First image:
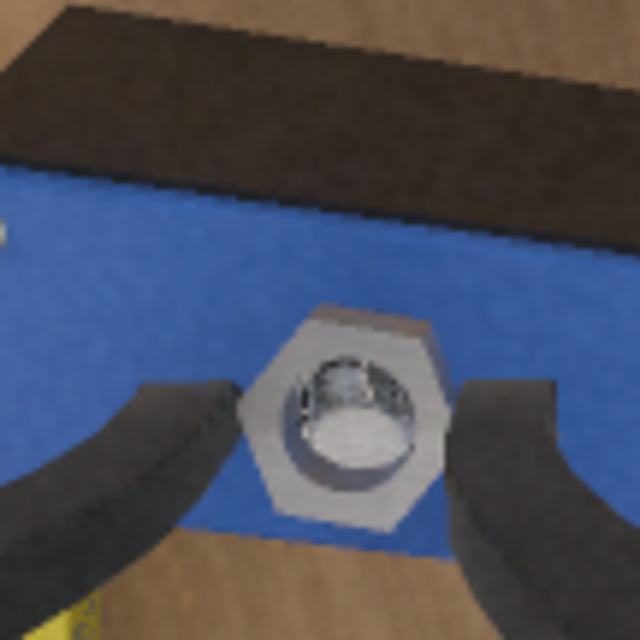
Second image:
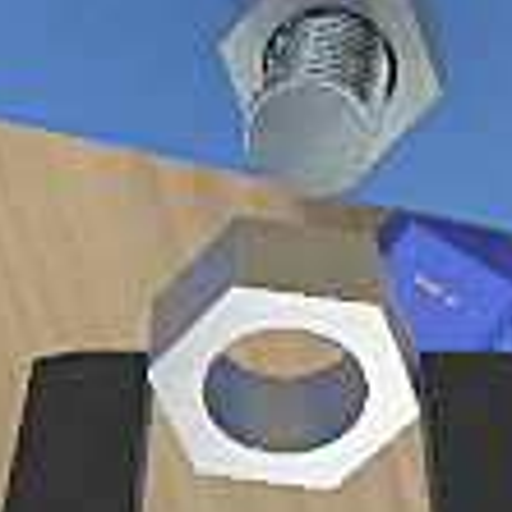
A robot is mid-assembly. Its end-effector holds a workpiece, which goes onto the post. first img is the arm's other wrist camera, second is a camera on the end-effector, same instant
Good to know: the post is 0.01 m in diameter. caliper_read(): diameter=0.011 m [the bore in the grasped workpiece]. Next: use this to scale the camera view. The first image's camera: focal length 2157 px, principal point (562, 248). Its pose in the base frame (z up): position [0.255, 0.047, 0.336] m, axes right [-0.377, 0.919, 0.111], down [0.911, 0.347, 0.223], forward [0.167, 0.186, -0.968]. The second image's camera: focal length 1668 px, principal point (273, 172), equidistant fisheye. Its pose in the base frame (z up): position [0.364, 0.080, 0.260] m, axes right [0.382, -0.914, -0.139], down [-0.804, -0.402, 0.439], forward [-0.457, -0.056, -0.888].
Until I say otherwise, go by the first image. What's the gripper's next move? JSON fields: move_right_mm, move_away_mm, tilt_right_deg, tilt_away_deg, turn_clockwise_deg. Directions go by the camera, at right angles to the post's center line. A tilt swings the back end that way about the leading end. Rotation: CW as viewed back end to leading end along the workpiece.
{"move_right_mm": -0.5, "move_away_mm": 8.3, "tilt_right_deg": 7, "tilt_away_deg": 6, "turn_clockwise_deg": 0}
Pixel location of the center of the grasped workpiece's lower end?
(361, 404)
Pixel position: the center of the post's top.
(358, 456)
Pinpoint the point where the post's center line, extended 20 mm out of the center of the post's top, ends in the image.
(362, 534)
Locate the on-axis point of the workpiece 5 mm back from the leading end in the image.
(353, 417)
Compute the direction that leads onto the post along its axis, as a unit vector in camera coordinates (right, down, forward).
[-0.11, -0.22, 0.97]
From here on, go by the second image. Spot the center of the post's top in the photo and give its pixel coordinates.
(309, 140)
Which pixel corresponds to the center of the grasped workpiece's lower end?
(285, 315)
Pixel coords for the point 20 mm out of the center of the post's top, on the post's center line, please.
(271, 273)
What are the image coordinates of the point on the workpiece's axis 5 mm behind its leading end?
(285, 360)
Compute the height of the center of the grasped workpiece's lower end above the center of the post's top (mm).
11.4
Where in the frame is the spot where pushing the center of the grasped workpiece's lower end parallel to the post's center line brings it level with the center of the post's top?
(305, 238)
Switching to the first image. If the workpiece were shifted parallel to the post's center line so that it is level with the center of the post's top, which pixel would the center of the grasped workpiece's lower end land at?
(358, 367)
